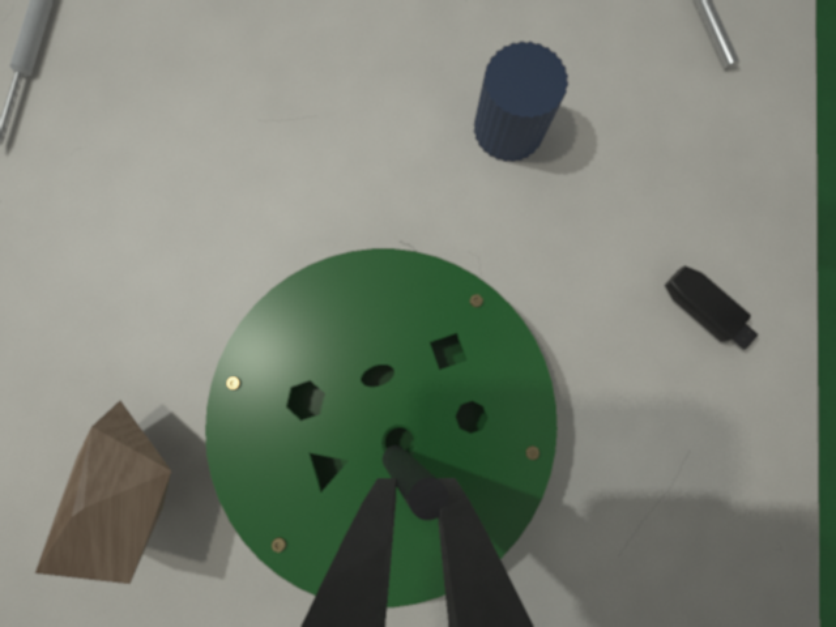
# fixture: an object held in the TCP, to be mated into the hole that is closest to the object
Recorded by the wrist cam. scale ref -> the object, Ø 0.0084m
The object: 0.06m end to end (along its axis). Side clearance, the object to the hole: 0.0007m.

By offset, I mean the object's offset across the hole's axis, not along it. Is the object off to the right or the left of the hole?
It's off to the left.

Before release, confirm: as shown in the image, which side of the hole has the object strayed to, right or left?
Left

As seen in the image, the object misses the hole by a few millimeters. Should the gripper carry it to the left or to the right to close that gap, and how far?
To the right, 1 mm

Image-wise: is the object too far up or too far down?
Too far down

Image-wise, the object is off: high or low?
Low

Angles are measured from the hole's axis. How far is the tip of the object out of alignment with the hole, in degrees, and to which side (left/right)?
9 degrees, left

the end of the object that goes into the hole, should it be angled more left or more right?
right

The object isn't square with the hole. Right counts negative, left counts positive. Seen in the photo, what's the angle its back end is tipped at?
-9°
